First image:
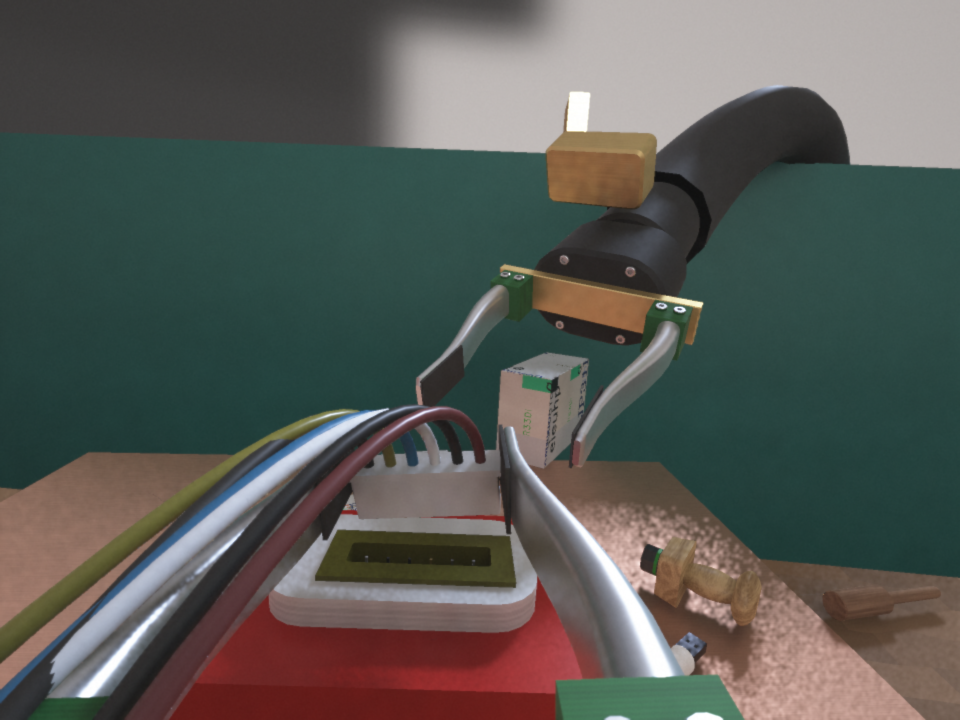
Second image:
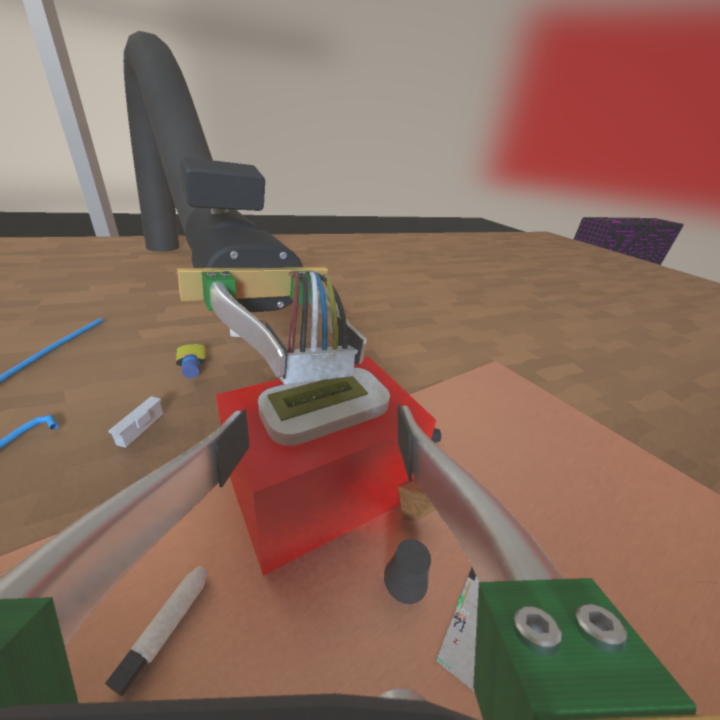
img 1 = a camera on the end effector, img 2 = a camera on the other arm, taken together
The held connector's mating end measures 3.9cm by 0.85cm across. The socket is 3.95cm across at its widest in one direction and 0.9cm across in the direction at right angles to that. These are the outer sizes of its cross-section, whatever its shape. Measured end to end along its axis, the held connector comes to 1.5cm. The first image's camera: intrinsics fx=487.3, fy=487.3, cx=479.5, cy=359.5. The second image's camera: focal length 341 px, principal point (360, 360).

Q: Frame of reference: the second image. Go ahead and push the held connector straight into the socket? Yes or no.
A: No. Tilt the held connector's top 14° closer to the camera, pivoting on its leading end. Roll it 3° counterclockwise, as seen from its top. Shift the held connector 1.1 mm right and 3.0 mm farther from the camera. Then guide it straight in.

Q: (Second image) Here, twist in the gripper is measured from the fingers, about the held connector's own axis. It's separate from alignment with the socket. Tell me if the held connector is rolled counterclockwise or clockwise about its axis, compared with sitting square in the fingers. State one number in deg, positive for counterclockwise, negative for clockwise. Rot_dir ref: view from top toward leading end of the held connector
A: -3
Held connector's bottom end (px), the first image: (430, 506)
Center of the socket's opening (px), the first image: (420, 554)
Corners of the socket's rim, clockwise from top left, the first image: (353, 542), (490, 547), (491, 566), (345, 561)
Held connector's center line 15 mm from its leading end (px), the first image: (424, 462)
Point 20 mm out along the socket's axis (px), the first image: (422, 488)
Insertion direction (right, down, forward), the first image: [-0.05, 0.98, 0.21]
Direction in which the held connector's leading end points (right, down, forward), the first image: [0.07, 0.91, 0.42]
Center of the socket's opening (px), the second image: (319, 393)
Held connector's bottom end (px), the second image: (317, 377)
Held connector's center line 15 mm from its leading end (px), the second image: (319, 350)
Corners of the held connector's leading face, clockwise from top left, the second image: (279, 378), (346, 370), (353, 376), (284, 384)
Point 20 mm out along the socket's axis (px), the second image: (320, 363)
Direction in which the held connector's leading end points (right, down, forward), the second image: [-0.09, 0.94, 0.32]
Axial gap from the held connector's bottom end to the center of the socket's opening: 13.4 mm
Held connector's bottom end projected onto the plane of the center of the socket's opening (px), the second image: (317, 396)
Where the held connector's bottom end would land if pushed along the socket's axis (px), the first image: (429, 549)
